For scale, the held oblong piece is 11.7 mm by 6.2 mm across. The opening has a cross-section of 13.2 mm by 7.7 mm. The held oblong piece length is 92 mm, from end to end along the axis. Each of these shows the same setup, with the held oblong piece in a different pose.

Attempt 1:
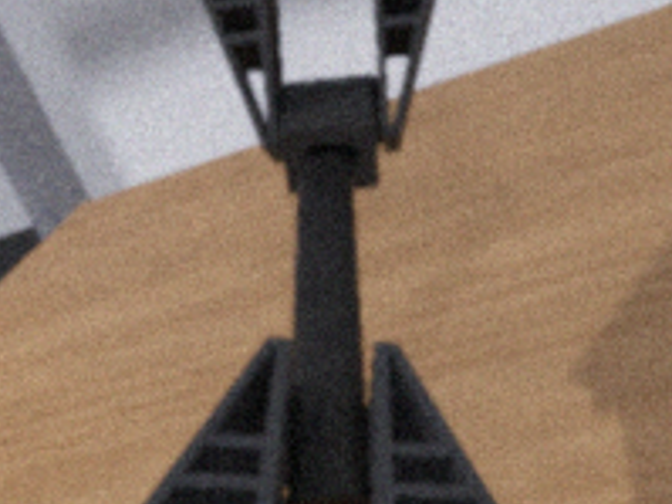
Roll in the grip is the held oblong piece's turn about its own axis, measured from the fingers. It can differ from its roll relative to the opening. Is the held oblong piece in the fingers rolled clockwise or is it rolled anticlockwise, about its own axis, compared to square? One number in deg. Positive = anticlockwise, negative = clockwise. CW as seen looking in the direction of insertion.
+14

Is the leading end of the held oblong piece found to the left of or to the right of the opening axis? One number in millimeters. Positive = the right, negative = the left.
-1.0

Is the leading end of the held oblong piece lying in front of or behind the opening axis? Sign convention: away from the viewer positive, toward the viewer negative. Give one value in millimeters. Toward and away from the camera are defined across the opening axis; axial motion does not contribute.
+1.4

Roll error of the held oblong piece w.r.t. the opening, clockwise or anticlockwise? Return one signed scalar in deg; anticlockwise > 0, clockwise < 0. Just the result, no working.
+5

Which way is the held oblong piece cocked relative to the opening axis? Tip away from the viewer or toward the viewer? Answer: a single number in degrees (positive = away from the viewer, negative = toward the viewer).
-1

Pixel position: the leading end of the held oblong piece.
(325, 167)

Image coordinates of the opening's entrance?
(330, 161)

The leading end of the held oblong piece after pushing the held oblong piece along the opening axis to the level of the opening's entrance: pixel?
(325, 167)

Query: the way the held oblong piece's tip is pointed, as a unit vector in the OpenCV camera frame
[-0.01, -0.68, 0.73]

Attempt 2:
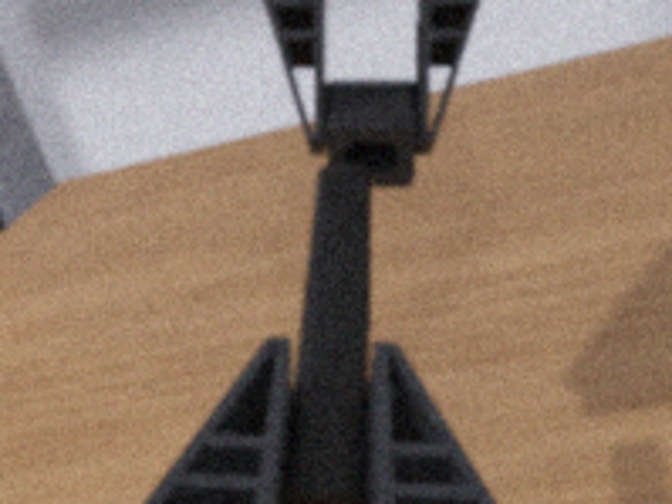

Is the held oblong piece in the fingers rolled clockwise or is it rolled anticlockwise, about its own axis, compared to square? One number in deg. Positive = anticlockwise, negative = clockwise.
0

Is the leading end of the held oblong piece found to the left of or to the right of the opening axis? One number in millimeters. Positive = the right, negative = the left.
-5.7

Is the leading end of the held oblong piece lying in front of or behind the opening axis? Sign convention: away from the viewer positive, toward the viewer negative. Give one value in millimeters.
-1.6

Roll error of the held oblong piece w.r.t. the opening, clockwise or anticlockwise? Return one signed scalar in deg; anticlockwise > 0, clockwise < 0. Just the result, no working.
-3

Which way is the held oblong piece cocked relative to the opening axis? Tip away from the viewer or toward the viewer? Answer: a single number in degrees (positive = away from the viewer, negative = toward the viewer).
0

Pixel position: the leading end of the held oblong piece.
(344, 177)

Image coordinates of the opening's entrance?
(371, 158)

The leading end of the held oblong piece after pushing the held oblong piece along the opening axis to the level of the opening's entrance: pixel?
(345, 151)

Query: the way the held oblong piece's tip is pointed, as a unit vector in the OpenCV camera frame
[0.05, -0.66, 0.75]
